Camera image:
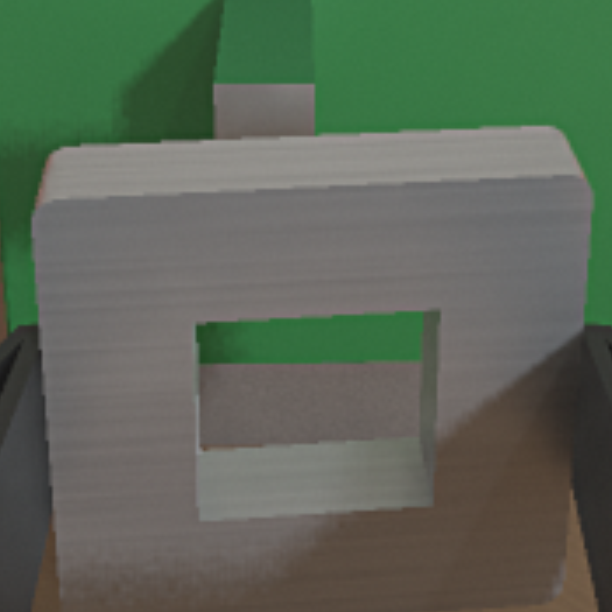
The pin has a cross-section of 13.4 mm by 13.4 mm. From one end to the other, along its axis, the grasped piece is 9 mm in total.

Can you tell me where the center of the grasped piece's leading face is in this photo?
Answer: (310, 352)

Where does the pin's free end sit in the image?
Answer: (264, 128)

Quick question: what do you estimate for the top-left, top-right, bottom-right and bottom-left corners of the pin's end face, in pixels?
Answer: (213, 84), (314, 83), (314, 171), (215, 172)

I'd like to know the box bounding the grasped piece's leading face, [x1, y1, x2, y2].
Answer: [43, 123, 567, 563]

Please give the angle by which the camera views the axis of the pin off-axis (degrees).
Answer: 32°

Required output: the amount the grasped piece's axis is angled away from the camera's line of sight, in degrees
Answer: 42°

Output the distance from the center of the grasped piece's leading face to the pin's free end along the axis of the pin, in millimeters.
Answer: 38.7 mm

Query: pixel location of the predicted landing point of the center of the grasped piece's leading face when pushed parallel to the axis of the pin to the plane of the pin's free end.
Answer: (306, 143)

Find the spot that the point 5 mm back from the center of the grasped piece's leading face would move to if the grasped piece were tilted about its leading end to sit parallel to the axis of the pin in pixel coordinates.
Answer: (311, 389)

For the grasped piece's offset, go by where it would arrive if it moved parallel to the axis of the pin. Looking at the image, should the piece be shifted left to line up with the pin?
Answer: Yes

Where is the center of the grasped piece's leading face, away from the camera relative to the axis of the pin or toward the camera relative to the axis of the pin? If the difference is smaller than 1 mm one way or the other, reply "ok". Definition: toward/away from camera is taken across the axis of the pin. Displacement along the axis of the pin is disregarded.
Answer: Away

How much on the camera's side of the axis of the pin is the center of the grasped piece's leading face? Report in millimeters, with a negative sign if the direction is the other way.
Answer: -2.2

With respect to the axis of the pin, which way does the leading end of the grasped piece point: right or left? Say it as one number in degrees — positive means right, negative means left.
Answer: -4

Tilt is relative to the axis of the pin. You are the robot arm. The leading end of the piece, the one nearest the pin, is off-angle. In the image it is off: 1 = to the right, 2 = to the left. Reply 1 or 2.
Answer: 2

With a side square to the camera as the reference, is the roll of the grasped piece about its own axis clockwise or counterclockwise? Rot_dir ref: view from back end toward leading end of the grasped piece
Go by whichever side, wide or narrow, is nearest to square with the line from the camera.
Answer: Clockwise
